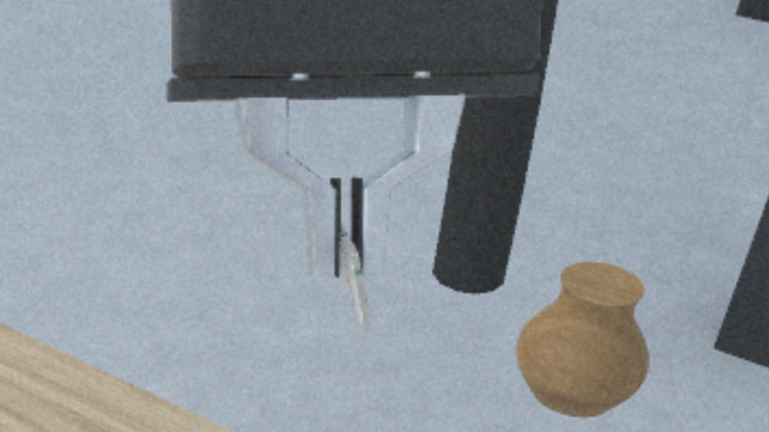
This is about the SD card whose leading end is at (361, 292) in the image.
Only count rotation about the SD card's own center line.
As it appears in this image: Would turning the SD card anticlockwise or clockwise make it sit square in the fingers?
Clockwise

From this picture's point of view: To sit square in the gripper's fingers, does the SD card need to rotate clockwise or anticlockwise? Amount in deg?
14 degrees clockwise
